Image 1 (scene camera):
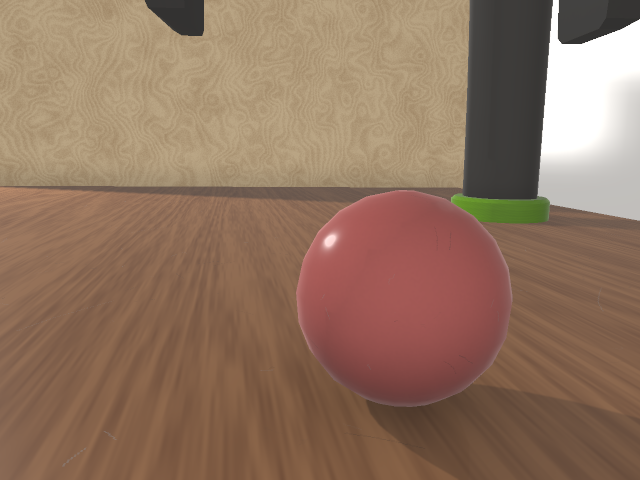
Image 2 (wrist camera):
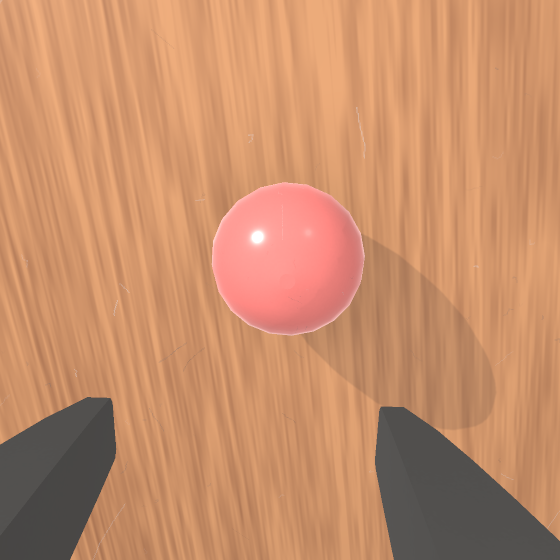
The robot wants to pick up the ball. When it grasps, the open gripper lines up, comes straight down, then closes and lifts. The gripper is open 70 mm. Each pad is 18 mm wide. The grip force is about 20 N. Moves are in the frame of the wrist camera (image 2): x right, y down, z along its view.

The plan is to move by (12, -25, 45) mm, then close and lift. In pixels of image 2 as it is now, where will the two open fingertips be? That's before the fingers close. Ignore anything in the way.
(188, 320) and (387, 326)

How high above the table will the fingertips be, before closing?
34 mm

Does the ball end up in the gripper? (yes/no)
no

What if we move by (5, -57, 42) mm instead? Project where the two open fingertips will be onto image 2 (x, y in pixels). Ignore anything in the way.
(166, 228) and (369, 234)
